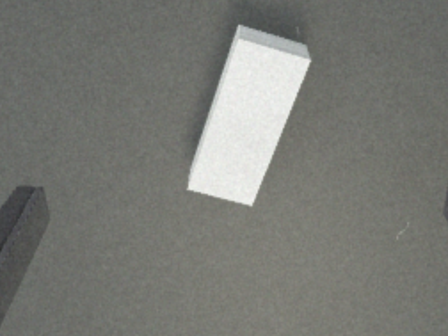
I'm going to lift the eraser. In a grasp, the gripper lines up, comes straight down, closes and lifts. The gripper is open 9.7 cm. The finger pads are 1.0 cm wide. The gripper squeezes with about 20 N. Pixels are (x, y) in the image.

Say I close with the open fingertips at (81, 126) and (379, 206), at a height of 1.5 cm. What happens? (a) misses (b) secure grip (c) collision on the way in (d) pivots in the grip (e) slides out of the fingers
a
